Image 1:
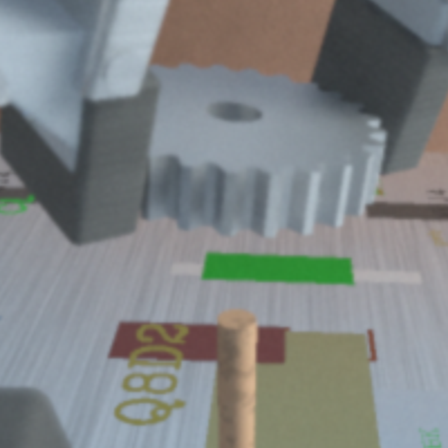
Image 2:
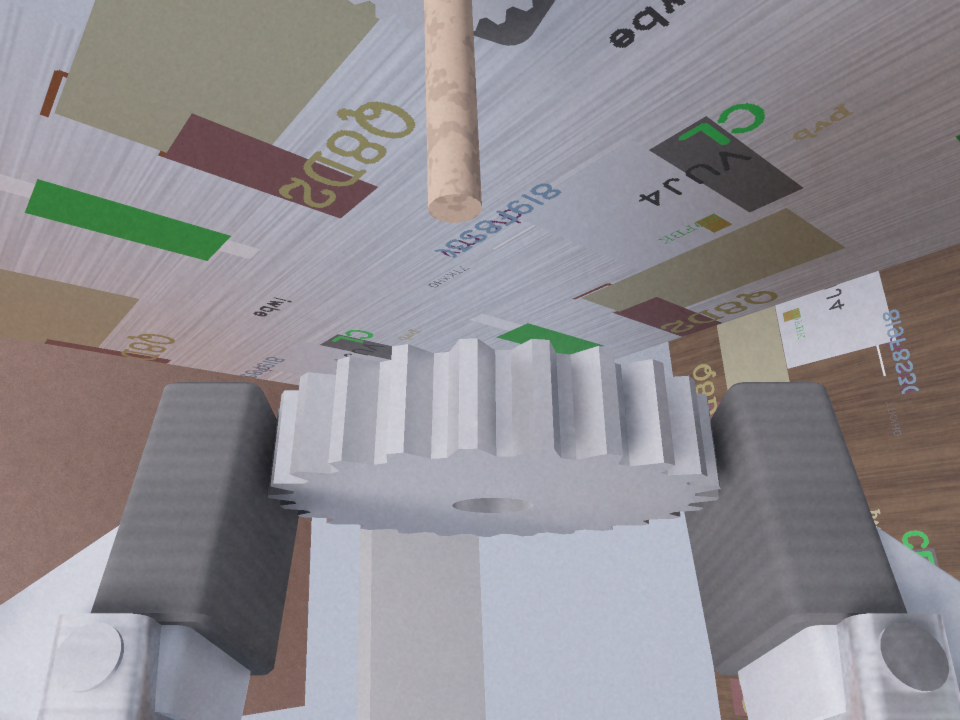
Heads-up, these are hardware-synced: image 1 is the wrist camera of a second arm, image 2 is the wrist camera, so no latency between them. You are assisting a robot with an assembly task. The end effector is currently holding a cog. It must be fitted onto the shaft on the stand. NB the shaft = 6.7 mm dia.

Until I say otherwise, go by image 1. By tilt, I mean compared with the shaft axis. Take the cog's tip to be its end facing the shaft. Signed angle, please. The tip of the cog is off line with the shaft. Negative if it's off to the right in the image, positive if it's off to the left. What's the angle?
4.5°
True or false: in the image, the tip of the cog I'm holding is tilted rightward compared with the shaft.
False
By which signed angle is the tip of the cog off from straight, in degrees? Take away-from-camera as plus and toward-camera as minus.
+2.1°
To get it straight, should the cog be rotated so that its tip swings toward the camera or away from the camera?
Toward the camera
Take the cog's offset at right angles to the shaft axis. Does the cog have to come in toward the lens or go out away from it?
out
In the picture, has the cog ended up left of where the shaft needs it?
Yes
